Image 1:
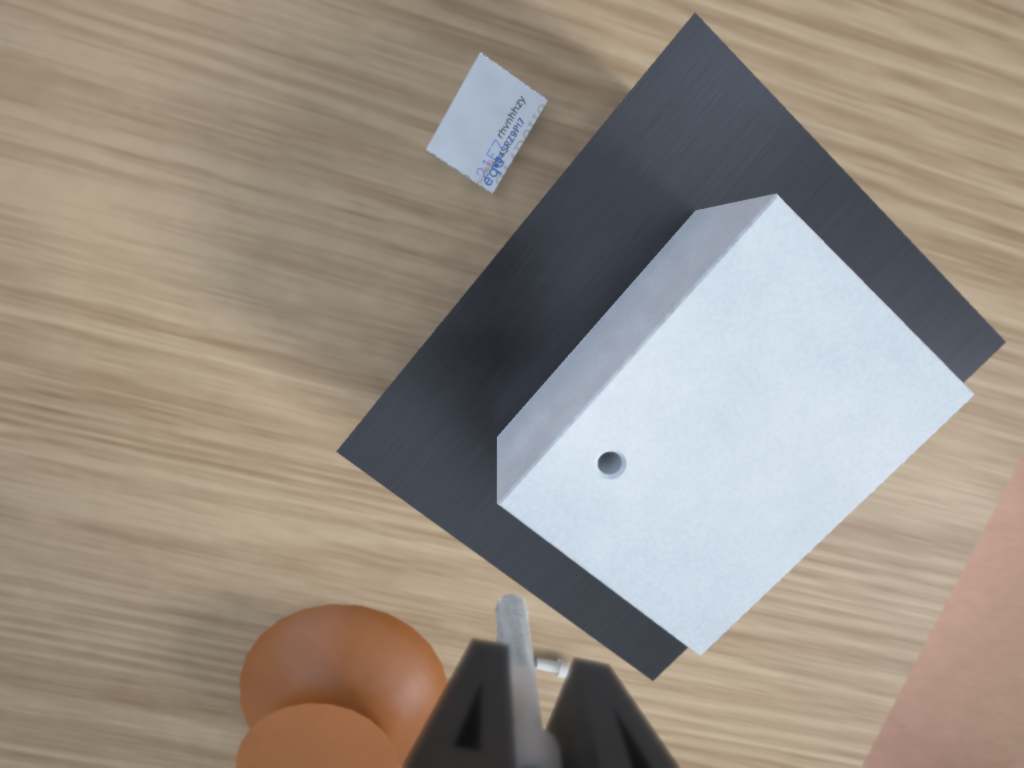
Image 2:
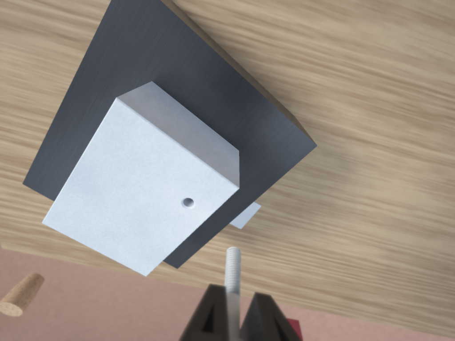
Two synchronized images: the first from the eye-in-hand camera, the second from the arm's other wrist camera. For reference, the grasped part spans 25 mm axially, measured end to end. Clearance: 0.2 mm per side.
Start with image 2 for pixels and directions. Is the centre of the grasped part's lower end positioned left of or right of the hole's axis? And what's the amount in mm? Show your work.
Tip at (233, 251), hole at (188, 203)
Gap along the axis ≈ 29.2 mm
Pushed straight in, it lands at (234, 190)
Its miss has a component of 43.8 px right
Scale that way ≈ 2.55 px/mm
Offset = 43.8 / 2.55 = 17.2 mm
Answer: right, 17.2 mm

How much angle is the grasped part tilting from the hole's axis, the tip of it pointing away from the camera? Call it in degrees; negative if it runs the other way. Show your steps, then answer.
Tip at (233, 251)
20 mm back along its center line: (230, 335)
If it were straight, that would be at (232, 331)
The difference has a component of 4.2 px away from the camera
At about 2.78 px/mm, that's 4.2 / 2.78 = 1.5 mm
Its back end leans asin(1.5 / 20) = 4° that way, so its tip points toward the camera
Answer: -4

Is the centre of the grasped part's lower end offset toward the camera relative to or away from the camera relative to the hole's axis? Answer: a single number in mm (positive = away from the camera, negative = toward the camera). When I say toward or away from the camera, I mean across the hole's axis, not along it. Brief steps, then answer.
Image 2: tip at (233, 251), hole at (188, 203)
Image 1: tip at (511, 607), hole at (610, 464)
Let g be the gap along the axis, d the offset away from image 2's camera, and s the offset to the right in image 2
s ≈ 17.1 mm
In image 2 it looks 9.1 mm out along the axis: 0.63 g + 0.77 d - 0.11 s = 9.1
In image 1 it looks 10.0 mm out along the axis: 0.44 g - 0.71 d - 0.56 s = 10.0
Solving: g = 29.1 mm, d = -9.5 mm
Answer: -9.5
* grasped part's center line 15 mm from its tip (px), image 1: (518, 698)
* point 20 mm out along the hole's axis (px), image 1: (640, 520)
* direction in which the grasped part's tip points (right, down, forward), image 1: [-0.06, -0.16, 0.99]
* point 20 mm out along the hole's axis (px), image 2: (176, 241)
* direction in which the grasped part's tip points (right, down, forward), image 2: [0.05, -0.54, 0.84]
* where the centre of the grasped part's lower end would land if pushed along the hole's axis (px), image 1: (506, 499)

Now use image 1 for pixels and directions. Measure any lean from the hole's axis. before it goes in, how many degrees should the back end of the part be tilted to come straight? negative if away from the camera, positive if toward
-4°
